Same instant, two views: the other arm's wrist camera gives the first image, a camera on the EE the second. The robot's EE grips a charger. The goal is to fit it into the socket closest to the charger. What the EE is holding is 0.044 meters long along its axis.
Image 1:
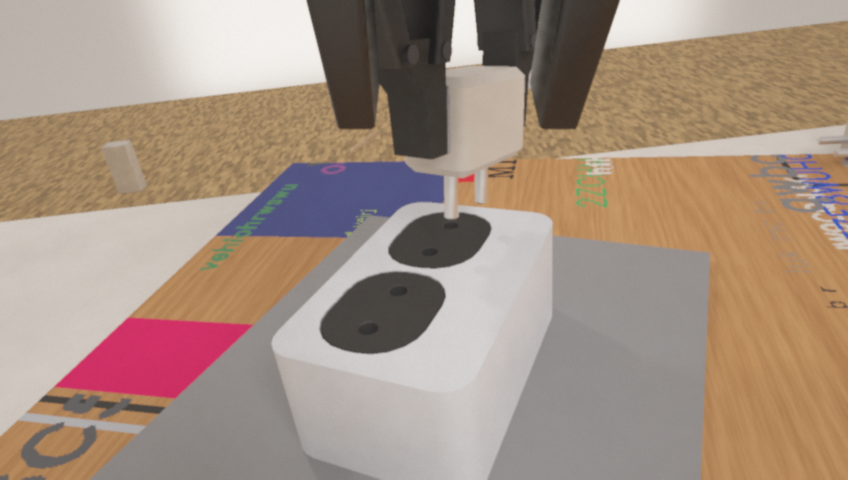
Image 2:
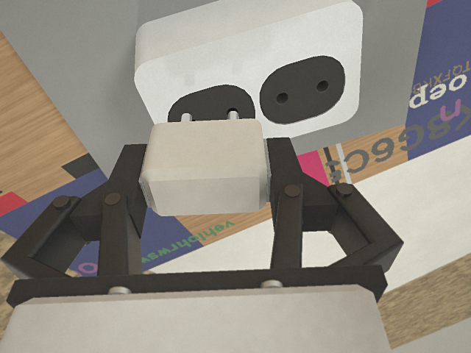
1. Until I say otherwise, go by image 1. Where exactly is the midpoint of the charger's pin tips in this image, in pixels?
x=466, y=209
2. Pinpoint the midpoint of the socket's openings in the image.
x=440, y=237
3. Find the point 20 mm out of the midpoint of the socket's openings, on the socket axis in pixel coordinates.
x=434, y=184
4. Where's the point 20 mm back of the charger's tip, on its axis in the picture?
x=466, y=149
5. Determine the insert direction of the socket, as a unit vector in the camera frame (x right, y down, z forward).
[0.11, 0.87, 0.48]
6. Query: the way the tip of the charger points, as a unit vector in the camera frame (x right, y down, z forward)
[0.03, 0.93, 0.36]
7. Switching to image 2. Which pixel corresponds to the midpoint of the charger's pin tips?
x=210, y=115
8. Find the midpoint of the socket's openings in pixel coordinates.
x=212, y=119
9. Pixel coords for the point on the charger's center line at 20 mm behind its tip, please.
x=208, y=148
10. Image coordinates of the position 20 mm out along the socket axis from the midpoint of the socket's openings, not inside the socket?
x=218, y=147
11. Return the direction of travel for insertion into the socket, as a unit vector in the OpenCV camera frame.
[-0.18, -0.69, 0.70]
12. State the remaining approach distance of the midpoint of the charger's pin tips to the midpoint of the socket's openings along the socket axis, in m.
0.0119 m
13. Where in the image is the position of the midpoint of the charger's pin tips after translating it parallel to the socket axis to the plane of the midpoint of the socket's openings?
x=206, y=100
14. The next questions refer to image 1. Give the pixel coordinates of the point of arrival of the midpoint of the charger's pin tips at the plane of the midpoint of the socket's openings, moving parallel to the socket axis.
x=469, y=241
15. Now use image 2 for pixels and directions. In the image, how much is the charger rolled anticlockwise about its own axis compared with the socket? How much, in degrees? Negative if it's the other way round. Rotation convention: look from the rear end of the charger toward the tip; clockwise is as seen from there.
-10
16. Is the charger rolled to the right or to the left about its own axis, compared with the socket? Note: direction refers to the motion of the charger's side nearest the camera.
right
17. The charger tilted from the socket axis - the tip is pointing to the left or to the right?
right
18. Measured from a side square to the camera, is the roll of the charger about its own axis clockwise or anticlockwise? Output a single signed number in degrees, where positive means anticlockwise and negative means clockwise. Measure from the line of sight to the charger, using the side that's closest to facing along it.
7
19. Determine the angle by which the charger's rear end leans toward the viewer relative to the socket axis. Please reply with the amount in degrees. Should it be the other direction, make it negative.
0
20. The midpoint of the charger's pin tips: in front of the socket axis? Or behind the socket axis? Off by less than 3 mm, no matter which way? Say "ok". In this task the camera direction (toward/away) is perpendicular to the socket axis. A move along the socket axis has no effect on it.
in front
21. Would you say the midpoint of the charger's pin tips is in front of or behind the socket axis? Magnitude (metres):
0.0107 m in front
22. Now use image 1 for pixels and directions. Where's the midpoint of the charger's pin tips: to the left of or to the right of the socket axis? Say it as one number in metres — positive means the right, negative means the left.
0.0097
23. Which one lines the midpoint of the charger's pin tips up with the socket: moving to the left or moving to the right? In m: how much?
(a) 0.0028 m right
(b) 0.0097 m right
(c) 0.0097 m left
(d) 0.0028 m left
c
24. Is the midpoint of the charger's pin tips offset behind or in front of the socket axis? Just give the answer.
in front
